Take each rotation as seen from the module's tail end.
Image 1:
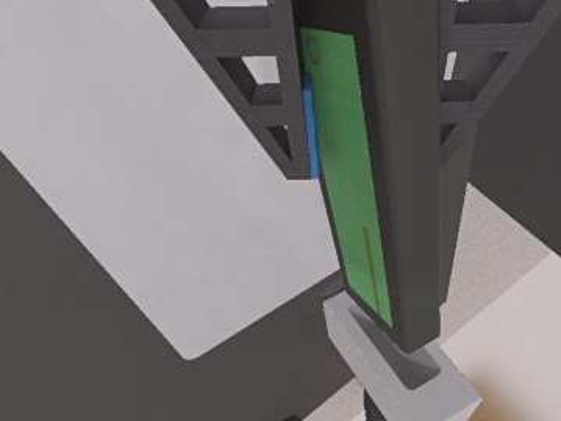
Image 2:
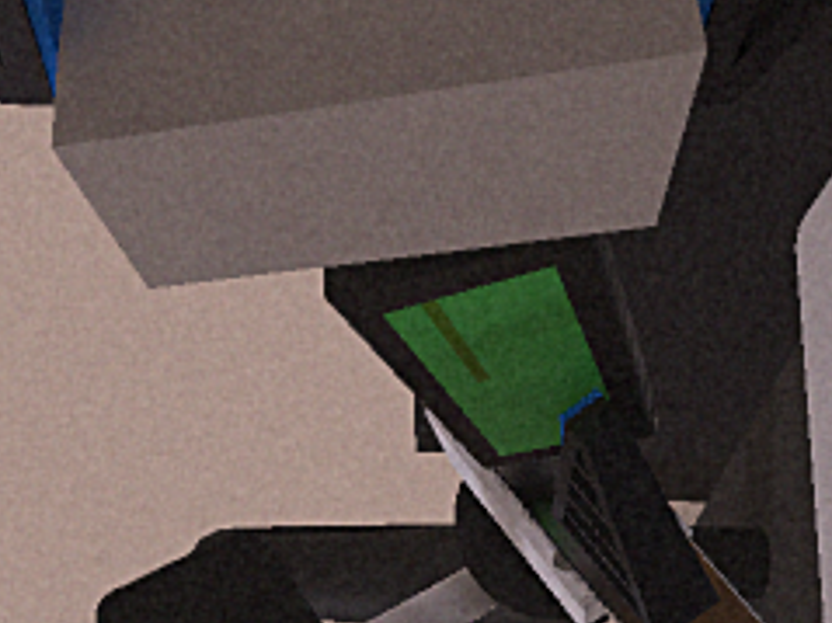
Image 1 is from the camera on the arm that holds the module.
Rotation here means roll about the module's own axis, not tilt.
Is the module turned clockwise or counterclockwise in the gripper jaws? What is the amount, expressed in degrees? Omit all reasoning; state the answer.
Counterclockwise, 30.1°

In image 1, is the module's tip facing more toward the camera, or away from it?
Away

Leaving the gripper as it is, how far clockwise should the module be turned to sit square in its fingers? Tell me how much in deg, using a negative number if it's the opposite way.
30.1
